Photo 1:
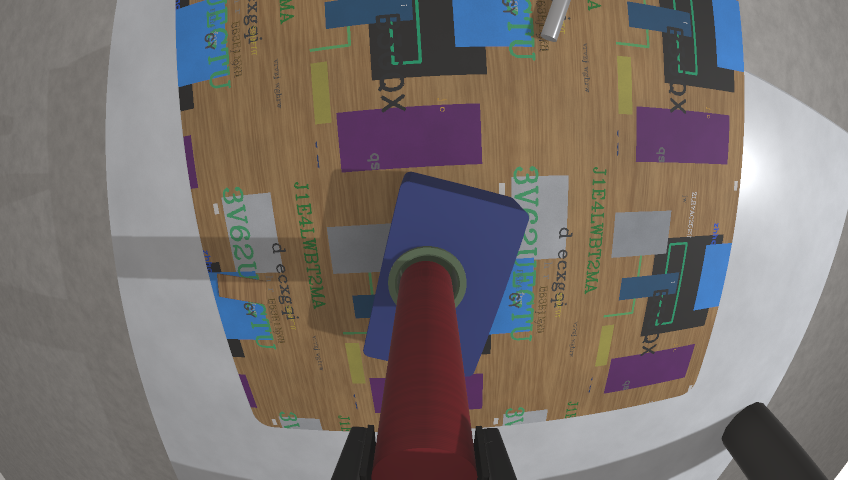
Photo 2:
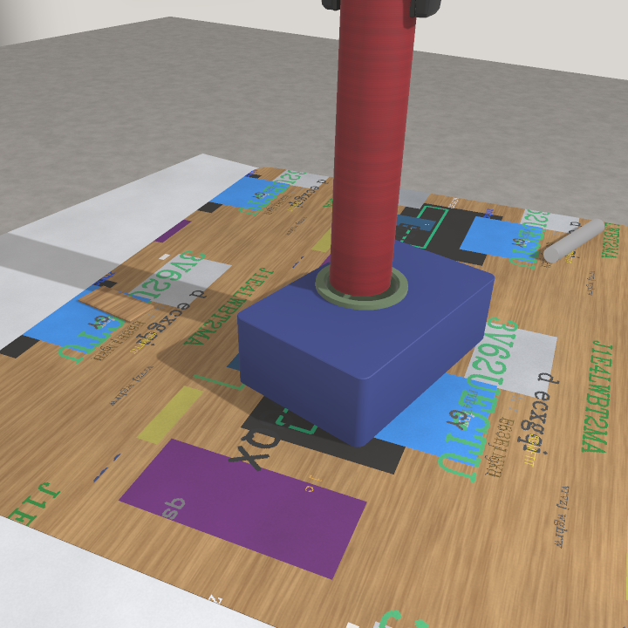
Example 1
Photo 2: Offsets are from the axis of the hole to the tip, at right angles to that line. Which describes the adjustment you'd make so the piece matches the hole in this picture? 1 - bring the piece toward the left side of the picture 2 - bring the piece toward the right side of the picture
2
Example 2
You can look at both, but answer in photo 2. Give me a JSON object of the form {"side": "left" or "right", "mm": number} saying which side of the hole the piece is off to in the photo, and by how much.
{"side": "left", "mm": 0.9}
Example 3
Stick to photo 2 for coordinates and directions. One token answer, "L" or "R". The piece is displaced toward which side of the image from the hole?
L
